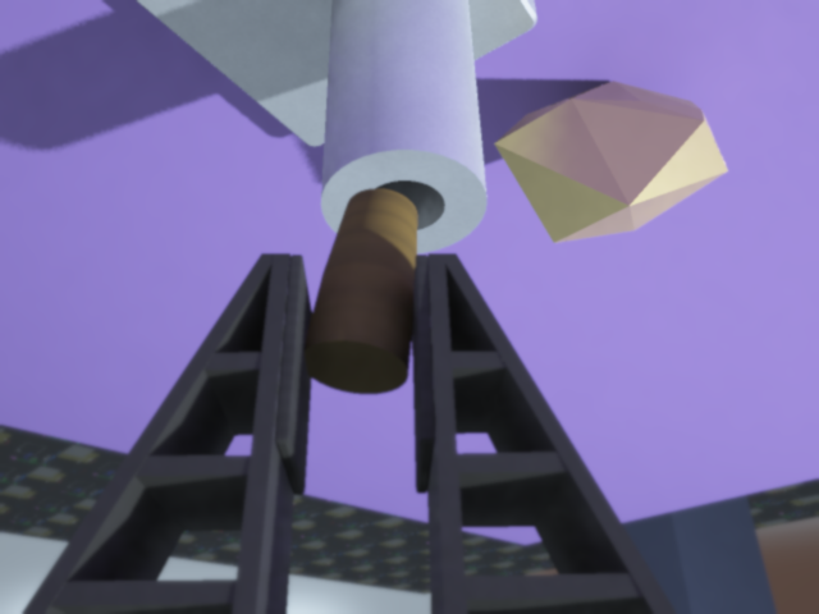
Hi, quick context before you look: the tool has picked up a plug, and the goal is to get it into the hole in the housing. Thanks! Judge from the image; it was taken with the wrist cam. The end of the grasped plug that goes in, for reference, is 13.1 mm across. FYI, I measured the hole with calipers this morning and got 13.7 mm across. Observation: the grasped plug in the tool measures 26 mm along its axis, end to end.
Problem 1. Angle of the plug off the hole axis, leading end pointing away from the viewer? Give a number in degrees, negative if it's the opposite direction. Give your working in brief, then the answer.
If it were straight, the plug would be seen about 52° from end-on
It's seen about 49° from end-on
Its back end leans 52 - 49 = 3° toward the viewer, so its leading end points away from the viewer
Final answer: 3
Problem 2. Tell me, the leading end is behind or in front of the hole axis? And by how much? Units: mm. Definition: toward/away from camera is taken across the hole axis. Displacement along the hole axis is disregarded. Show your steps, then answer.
Leading end at [381, 213], hole at [404, 207]
Gap along the axis ≈ 9.7 mm
Pushed straight in, it lands at [381, 163]
Its miss has a component of 44.3 px toward the viewer
Scale that way ≈ 4.08 px/mm
Offset = 44.3 / 4.08 = 10.9 mm
Final answer: in front, 10.9 mm
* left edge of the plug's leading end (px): [346, 210]
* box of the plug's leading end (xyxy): [346, 188, 417, 236]
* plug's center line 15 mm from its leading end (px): [367, 296]
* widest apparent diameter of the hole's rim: 82 px
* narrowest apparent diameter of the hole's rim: 51 px
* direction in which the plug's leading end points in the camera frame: [0.11, -0.82, 0.55]
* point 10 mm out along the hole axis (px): [405, 256]
